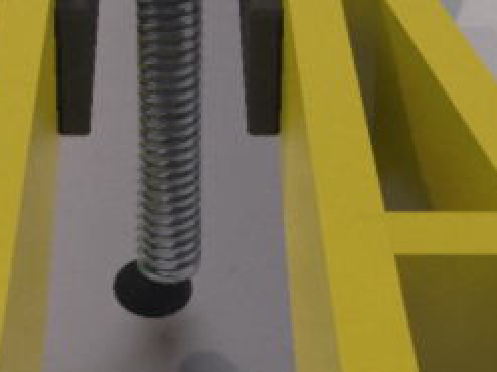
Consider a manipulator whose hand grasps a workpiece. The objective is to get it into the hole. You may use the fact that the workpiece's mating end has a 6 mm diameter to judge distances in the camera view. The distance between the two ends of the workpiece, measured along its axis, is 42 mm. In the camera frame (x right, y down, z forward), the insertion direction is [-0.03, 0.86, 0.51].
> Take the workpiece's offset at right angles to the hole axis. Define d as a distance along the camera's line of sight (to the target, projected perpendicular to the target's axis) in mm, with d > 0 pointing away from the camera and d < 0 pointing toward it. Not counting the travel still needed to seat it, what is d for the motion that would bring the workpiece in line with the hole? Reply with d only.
1.3

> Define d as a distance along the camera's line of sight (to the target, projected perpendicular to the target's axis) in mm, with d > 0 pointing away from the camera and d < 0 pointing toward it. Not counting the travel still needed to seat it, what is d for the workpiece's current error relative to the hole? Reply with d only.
-1.3

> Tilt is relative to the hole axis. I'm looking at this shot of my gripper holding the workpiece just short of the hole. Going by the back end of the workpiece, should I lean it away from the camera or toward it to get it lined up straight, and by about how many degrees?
Toward the camera, 8°

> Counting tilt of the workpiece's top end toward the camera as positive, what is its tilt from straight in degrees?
-8°

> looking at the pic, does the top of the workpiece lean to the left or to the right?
left

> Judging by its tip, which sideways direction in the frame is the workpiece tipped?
Right

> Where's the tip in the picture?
(169, 263)

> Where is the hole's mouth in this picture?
(152, 286)

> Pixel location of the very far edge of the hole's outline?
(154, 256)

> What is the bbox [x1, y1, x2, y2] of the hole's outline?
[113, 256, 192, 317]

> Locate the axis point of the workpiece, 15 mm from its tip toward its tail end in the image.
(169, 120)

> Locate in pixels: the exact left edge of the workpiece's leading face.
(136, 262)

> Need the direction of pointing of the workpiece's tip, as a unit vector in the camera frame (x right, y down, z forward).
[0.00, 0.92, 0.38]

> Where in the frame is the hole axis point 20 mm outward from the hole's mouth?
(158, 121)

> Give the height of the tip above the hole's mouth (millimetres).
4.4

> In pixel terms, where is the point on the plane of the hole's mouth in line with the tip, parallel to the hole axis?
(167, 298)

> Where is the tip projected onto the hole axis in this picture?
(154, 251)
